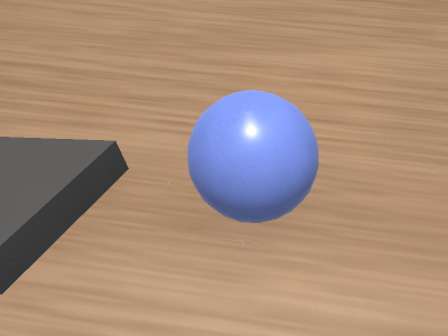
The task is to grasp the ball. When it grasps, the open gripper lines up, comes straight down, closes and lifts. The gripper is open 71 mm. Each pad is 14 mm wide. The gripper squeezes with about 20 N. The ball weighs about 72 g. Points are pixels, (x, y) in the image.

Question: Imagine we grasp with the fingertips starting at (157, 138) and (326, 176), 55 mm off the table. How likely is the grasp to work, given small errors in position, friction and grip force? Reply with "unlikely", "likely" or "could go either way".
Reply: unlikely
